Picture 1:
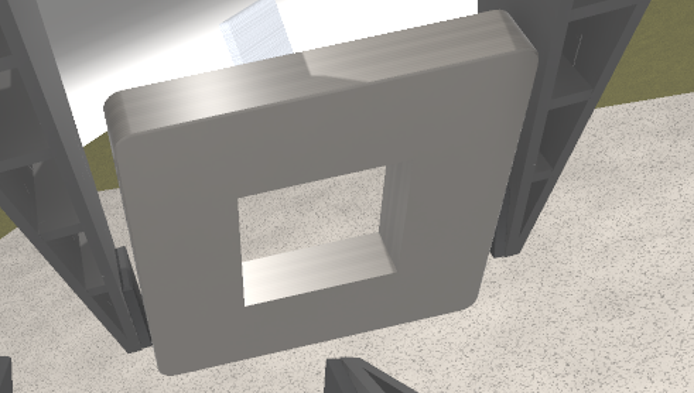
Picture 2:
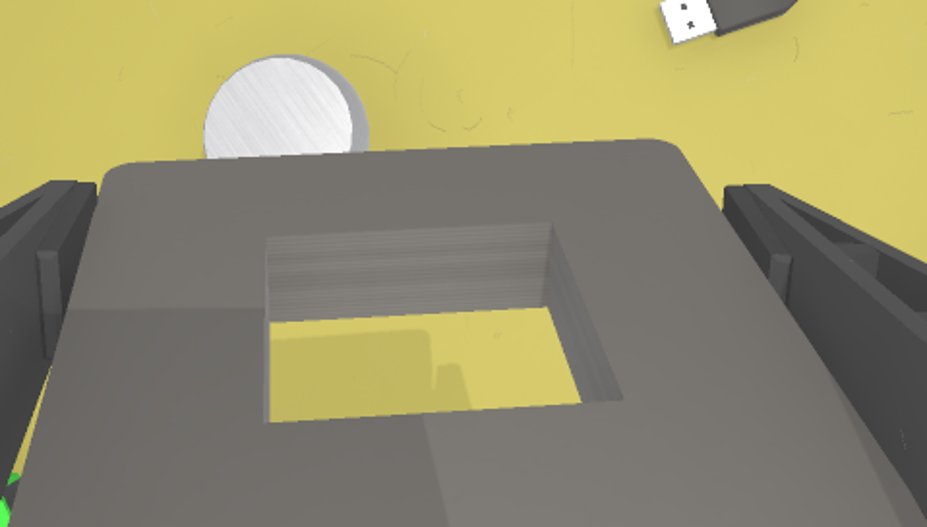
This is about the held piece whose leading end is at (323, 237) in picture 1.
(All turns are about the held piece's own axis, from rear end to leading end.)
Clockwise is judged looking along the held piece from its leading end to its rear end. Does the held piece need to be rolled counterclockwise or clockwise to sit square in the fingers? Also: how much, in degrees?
4 degrees counterclockwise
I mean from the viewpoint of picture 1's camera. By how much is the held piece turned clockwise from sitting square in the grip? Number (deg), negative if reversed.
4
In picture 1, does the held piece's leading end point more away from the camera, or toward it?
toward
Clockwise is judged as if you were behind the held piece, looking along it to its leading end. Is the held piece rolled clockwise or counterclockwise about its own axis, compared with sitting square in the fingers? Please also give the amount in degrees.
4 degrees counterclockwise
